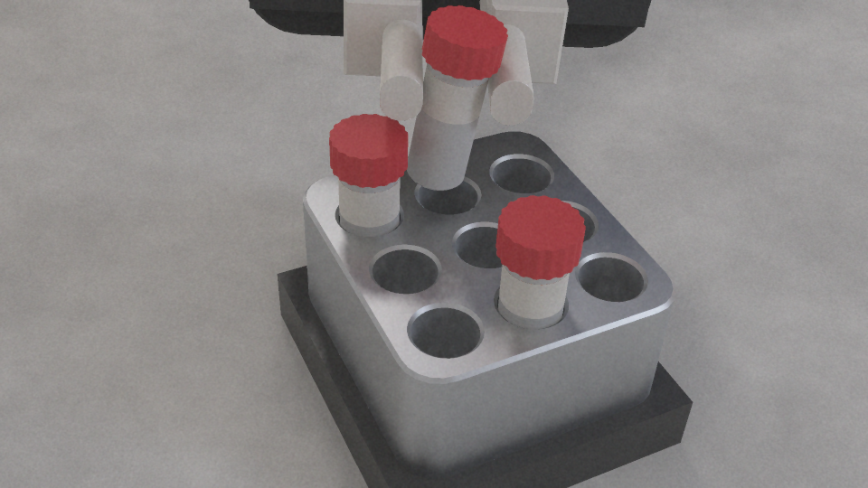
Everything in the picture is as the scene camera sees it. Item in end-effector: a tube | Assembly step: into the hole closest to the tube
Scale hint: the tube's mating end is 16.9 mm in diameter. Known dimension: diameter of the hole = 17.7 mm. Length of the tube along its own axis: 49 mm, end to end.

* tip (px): [434, 173]
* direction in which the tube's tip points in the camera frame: [-0.18, 0.73, 0.65]
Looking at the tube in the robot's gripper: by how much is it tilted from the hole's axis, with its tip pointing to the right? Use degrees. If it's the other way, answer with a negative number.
-8
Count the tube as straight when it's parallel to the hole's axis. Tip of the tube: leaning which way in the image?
Left
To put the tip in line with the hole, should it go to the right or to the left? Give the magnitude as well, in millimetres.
right, 4 mm
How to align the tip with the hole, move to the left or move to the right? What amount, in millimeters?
right, 4 mm
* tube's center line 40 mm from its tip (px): [461, 55]
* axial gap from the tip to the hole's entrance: 7 mm
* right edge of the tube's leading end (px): [460, 178]
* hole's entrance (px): [447, 193]
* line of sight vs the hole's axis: 52°
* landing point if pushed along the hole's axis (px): [434, 192]
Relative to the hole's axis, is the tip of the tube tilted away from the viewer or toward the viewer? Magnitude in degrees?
0°
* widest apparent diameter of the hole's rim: 60 px
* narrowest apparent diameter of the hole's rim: 37 px
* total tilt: 8°
